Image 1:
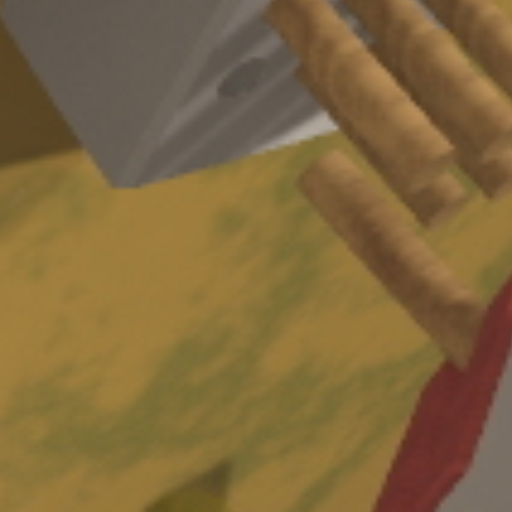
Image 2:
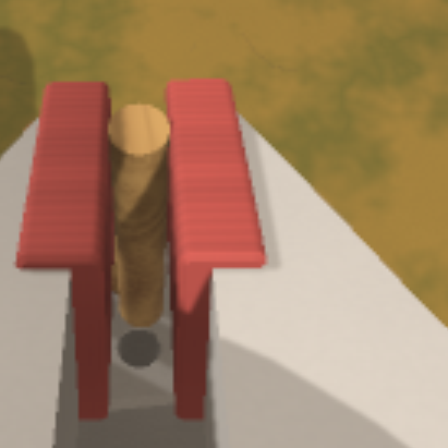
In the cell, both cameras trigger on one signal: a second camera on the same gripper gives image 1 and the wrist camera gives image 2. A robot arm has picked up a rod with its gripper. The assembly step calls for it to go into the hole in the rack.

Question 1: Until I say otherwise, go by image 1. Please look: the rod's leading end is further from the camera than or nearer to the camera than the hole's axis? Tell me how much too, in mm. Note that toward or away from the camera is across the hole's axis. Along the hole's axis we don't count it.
Nearer, 0.5 mm
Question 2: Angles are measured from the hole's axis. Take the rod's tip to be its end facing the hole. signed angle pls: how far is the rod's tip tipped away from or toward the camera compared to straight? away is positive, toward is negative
+6°
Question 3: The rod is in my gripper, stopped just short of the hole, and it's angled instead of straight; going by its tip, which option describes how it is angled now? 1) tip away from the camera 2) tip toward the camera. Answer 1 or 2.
1
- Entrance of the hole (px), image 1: x=242, y=78
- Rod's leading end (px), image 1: x=321, y=171
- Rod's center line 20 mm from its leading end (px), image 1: x=465, y=330
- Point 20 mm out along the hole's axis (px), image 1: x=373, y=239
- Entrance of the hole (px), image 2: x=139, y=347
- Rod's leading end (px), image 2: x=141, y=307
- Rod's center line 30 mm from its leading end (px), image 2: x=140, y=182
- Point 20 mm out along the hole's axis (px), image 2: x=151, y=274
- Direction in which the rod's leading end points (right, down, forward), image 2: [0.13, 0.46, 0.88]
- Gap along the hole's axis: 12.1 mm
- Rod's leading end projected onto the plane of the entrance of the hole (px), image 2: x=135, y=349
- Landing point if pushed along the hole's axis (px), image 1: x=244, y=74
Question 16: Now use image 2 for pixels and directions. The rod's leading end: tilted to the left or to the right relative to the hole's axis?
Right
